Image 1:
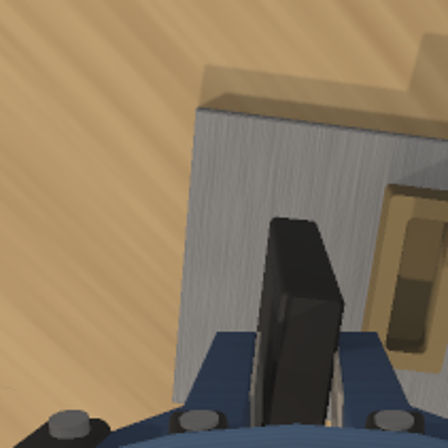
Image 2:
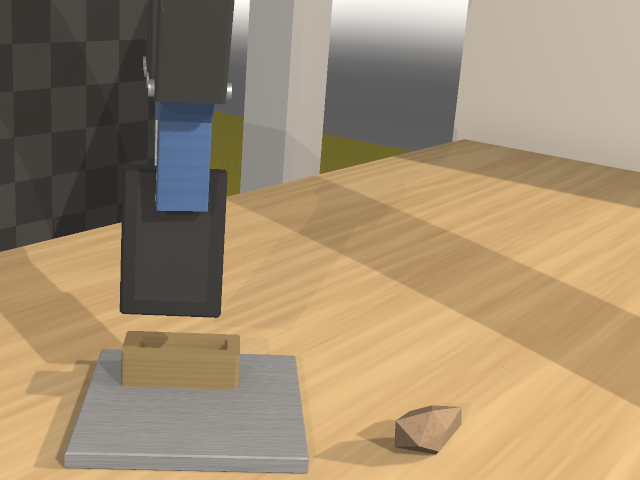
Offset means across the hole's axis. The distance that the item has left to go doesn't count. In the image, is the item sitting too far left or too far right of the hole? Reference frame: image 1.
Left

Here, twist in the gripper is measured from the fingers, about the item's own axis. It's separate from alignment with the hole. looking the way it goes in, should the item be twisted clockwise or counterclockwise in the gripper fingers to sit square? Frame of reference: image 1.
counterclockwise

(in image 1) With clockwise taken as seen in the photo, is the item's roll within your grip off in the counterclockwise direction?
No

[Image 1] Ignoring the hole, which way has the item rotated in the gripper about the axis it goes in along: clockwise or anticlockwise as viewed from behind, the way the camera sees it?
clockwise

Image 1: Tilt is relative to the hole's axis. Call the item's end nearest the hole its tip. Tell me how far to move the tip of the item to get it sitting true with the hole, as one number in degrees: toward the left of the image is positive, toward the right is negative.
-4°

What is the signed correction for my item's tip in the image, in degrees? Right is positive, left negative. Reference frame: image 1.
4°

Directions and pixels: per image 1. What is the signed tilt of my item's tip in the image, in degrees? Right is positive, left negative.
-4°

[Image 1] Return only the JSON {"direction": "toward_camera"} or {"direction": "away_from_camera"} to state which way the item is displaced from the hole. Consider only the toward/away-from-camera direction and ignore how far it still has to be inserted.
{"direction": "toward_camera"}

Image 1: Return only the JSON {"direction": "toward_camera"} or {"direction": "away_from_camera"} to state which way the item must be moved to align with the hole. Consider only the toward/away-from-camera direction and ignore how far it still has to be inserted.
{"direction": "away_from_camera"}
